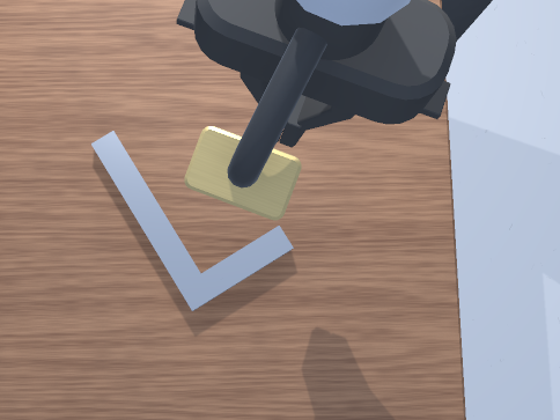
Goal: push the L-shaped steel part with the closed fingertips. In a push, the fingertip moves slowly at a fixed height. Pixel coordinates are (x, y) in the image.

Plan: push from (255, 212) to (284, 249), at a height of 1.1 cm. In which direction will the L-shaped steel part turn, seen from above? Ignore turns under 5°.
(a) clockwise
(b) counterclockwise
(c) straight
a

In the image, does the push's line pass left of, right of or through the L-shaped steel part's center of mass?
Right of it

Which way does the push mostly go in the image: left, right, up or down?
down
